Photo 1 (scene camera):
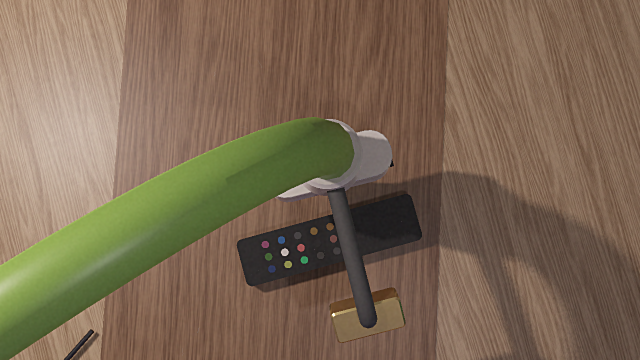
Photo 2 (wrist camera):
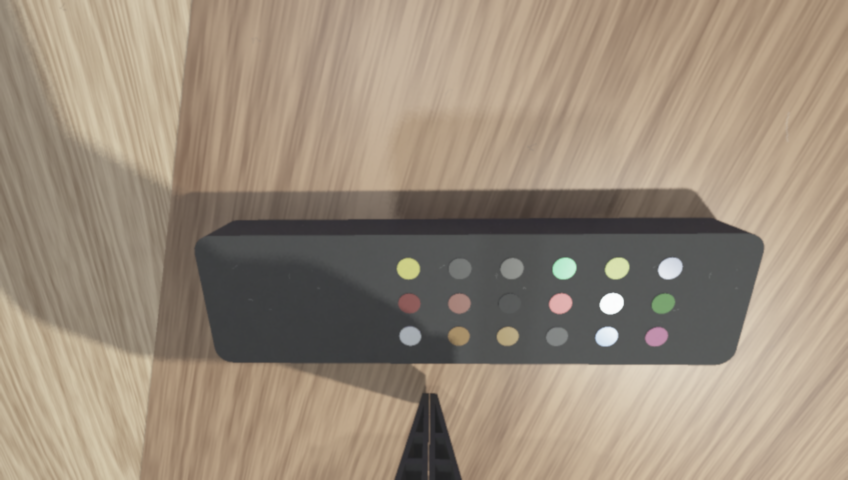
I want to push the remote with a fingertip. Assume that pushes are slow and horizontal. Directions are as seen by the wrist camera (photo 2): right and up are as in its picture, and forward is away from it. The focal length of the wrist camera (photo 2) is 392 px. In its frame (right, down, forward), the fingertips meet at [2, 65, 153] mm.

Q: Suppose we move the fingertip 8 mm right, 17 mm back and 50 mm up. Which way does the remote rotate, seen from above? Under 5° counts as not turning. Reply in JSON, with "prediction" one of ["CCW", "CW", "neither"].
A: {"prediction": "CW"}
